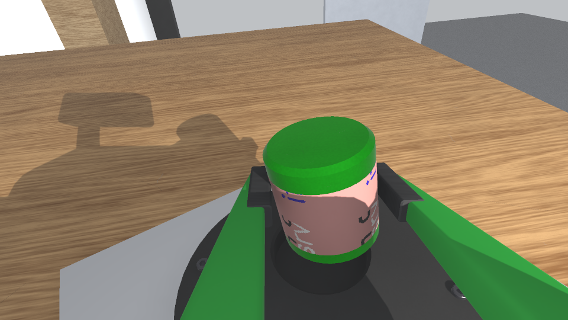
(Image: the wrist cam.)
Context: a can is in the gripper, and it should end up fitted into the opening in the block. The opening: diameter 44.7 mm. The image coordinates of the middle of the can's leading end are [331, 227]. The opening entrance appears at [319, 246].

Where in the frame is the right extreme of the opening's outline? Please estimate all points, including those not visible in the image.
[368, 250]
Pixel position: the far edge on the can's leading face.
[331, 199]
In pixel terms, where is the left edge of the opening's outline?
[273, 243]
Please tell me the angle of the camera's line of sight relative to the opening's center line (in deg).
37 degrees
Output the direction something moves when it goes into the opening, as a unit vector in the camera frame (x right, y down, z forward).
[0.06, 0.81, 0.59]
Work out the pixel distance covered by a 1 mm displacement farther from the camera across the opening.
1.7
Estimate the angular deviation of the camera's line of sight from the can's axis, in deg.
44 degrees
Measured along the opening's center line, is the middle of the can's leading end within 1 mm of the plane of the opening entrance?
No
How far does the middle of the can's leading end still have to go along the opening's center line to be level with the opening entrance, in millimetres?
12.0 mm
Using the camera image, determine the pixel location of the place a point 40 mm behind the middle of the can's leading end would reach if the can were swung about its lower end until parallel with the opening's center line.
[334, 155]
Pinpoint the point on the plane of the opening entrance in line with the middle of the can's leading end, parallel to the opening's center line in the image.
[330, 244]
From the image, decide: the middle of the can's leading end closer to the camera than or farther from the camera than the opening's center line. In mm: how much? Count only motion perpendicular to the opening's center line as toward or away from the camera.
Farther, 1.9 mm
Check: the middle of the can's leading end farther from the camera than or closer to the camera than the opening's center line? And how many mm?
Farther, 1.9 mm
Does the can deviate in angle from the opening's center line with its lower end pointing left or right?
Right
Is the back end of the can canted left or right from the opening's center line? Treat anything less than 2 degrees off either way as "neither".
Left
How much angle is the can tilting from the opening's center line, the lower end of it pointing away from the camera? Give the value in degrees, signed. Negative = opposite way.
-3
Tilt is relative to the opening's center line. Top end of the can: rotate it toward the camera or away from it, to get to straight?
Toward
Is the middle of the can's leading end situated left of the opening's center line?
No
